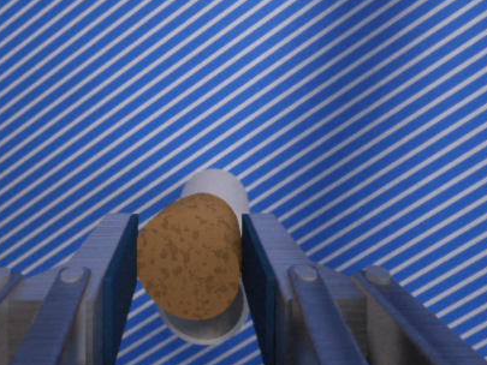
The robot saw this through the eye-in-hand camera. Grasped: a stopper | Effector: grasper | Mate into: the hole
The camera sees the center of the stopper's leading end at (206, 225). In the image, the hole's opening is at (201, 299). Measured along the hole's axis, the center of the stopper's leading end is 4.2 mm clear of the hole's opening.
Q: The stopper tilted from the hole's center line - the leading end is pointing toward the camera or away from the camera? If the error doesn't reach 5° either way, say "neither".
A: neither
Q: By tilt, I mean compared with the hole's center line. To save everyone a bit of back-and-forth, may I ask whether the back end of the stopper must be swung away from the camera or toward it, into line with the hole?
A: Toward
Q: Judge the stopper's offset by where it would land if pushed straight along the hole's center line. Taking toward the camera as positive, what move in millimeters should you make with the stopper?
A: -31.2 mm
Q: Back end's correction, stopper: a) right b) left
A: a
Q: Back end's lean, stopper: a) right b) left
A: b
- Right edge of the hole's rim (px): (243, 307)
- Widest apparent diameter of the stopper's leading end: 70 px
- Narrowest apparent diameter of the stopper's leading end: 60 px
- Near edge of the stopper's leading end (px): (210, 193)
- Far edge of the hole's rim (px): (196, 338)
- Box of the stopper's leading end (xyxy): [174, 192, 239, 258]
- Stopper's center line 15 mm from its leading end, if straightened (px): (202, 246)
